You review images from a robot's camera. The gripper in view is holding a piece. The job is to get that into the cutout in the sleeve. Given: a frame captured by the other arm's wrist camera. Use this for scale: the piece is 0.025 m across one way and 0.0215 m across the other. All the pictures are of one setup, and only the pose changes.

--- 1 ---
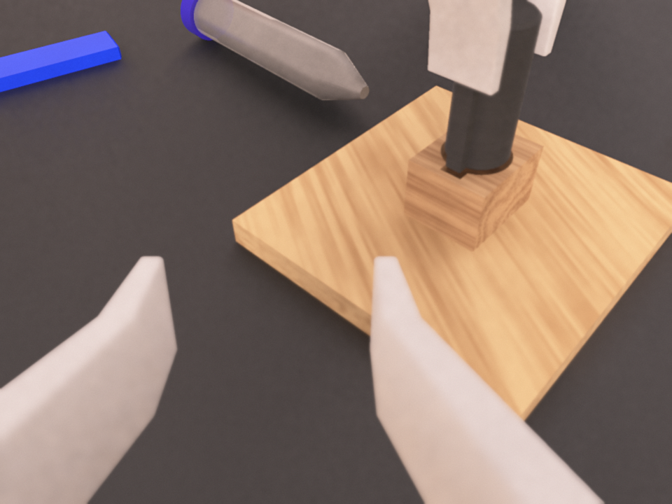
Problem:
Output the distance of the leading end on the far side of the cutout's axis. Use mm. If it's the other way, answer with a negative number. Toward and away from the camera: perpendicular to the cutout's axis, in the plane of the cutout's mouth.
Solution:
0.0
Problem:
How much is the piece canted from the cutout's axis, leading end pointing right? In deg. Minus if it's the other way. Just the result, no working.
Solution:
0
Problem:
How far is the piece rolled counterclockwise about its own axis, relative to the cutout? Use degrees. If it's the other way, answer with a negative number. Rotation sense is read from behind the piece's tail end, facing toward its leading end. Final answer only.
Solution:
0
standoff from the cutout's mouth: 0.2 mm

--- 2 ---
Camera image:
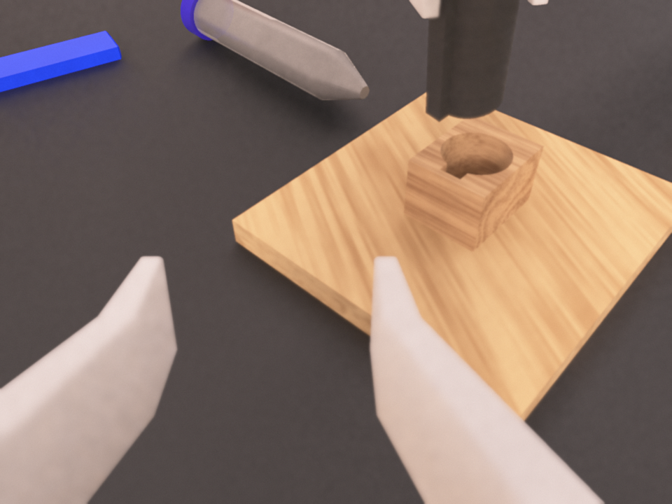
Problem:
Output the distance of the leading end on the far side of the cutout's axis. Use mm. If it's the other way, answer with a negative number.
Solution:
-7.2
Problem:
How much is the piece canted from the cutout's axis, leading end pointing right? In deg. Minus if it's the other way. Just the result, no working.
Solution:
2
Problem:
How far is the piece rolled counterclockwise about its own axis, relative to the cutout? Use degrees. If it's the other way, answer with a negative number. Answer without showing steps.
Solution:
-8
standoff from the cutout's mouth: 24.6 mm

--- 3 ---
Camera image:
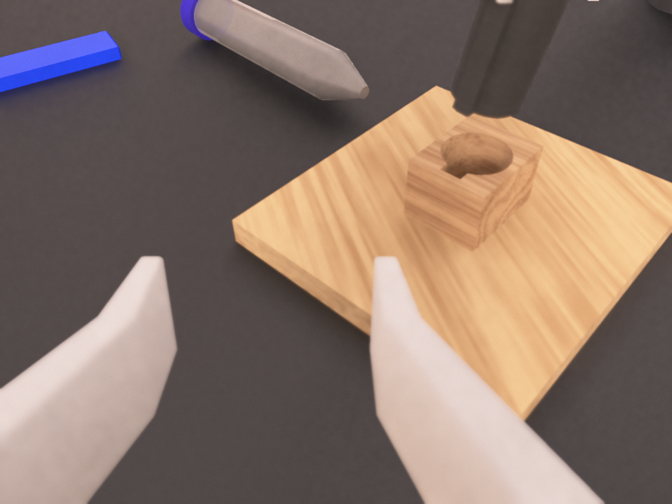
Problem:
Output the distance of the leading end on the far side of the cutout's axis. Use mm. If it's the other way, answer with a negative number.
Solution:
-11.2
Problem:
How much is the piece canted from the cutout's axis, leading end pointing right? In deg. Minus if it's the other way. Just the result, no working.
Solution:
-10
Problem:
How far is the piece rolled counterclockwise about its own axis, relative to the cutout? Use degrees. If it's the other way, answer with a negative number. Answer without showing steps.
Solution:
2
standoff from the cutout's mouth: 26.6 mm

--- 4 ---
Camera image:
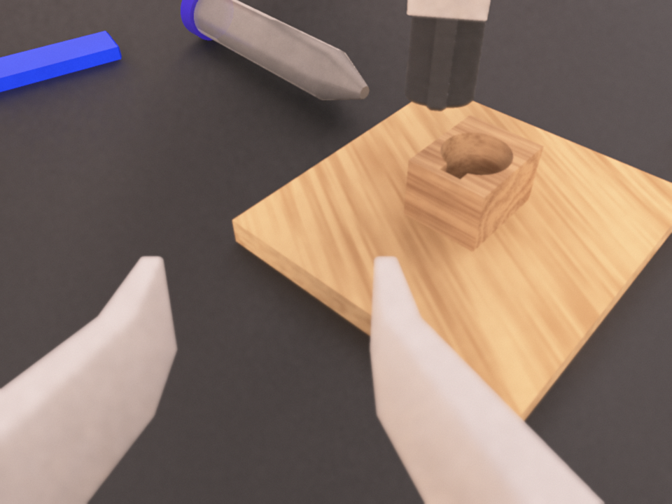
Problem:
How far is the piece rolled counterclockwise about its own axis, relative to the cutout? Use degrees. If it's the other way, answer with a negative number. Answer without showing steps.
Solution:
31
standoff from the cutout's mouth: 20.2 mm
